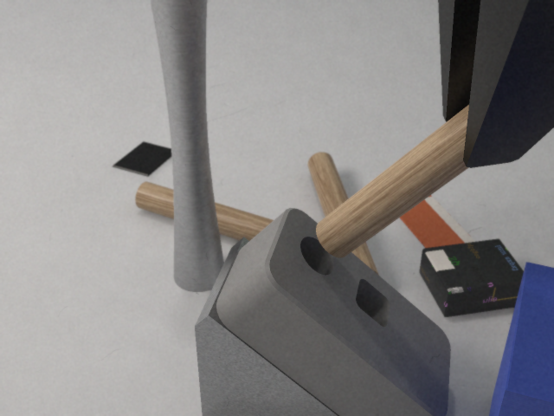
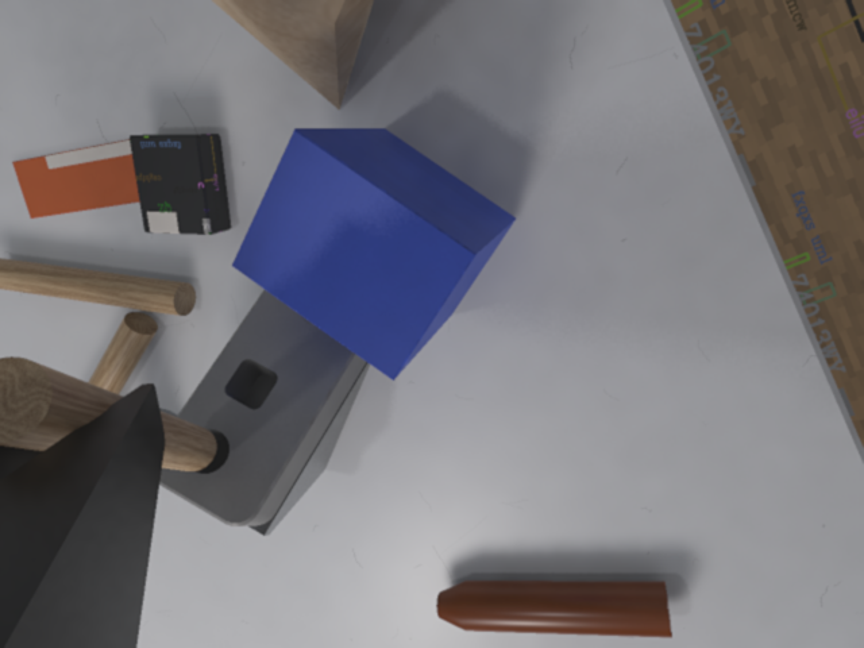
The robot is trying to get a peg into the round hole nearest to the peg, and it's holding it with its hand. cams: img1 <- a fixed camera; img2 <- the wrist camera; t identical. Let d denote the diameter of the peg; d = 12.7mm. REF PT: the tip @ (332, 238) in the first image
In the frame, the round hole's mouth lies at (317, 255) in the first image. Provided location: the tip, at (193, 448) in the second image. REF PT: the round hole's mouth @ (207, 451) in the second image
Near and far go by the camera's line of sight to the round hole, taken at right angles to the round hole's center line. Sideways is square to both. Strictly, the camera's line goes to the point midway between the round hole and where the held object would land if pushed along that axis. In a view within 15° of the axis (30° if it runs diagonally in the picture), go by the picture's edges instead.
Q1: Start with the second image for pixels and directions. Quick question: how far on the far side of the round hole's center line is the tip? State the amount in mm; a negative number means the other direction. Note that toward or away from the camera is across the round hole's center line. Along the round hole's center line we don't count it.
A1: 1
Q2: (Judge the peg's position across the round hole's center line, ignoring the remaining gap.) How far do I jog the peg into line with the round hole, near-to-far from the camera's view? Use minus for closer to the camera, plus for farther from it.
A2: -1 mm
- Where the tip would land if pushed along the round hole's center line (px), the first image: (316, 251)
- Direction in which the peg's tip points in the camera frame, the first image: [-0.61, 0.52, 0.60]
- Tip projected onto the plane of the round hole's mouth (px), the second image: (202, 451)
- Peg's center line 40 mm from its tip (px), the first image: (432, 163)
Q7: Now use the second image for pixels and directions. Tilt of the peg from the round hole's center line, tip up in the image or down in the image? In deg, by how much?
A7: Up, 1°
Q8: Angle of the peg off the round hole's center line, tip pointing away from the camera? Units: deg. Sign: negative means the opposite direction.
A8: 3
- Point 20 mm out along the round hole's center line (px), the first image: (363, 219)
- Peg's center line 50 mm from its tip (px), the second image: (121, 429)
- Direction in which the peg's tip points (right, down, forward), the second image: [-0.09, 0.28, 0.95]
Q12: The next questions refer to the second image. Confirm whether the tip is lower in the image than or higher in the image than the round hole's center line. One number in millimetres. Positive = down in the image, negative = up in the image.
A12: 0
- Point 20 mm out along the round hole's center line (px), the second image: (182, 443)
